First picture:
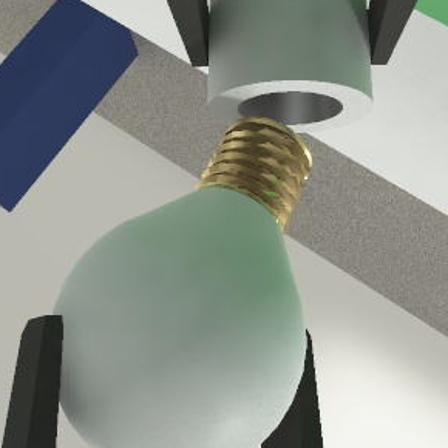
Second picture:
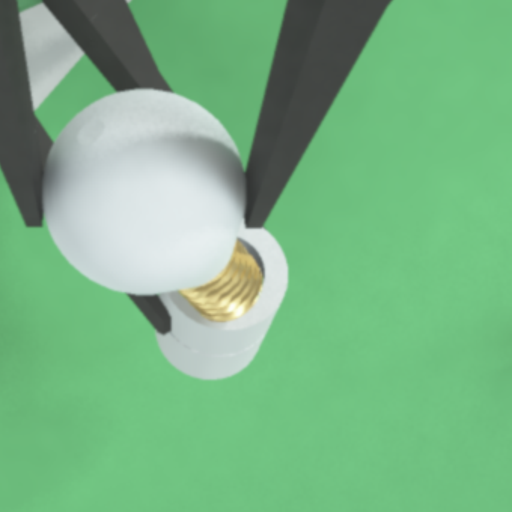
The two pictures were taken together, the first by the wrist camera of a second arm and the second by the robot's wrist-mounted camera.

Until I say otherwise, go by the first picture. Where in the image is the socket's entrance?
(290, 109)
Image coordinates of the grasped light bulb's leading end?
(269, 147)
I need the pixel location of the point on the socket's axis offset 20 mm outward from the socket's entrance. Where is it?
(292, 223)
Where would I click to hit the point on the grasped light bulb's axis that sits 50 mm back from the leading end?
(146, 406)
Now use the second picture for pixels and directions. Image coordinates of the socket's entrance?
(224, 270)
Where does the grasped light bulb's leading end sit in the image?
(229, 289)
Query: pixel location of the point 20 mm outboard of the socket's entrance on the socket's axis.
(236, 231)
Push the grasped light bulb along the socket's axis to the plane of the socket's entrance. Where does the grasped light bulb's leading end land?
(226, 298)
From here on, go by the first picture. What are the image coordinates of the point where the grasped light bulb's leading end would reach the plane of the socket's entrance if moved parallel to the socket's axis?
(269, 119)
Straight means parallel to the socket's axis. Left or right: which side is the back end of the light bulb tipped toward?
Left
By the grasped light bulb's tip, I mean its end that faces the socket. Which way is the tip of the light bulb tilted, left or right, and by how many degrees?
Right, 20 degrees
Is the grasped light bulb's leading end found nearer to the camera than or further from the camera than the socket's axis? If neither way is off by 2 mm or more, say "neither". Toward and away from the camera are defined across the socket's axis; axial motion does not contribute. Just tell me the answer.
further
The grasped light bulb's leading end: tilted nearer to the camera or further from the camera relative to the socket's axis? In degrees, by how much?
further, 24°
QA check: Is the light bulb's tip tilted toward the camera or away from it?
The tip is tilted 24° away from the camera.
